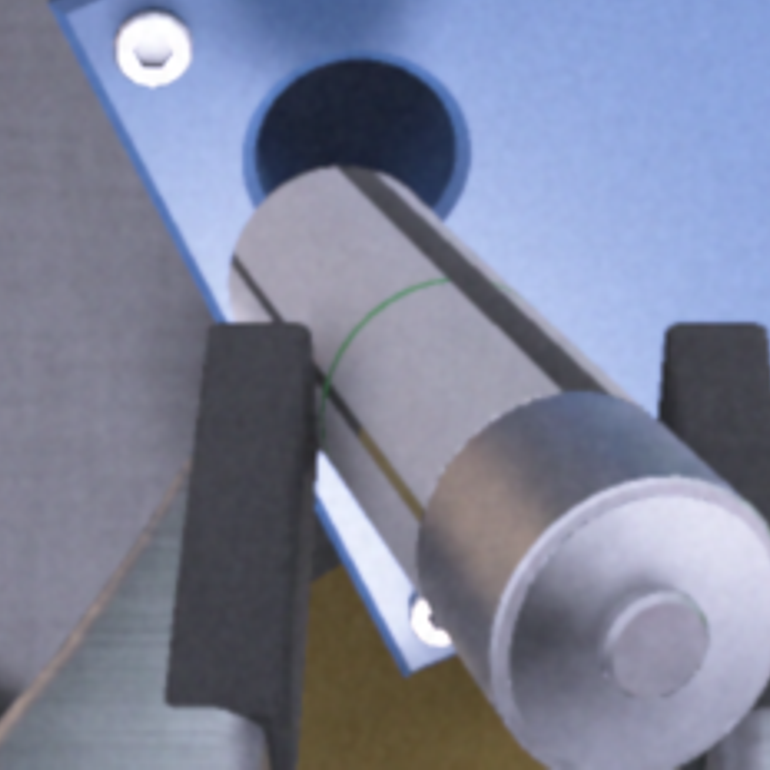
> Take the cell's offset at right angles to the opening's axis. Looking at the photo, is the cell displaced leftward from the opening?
Yes
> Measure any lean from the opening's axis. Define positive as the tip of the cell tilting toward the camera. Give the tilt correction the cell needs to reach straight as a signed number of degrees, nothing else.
5
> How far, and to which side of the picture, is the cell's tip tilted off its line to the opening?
13° to the left
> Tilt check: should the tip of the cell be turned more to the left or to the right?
right
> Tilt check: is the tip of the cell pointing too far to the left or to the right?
left
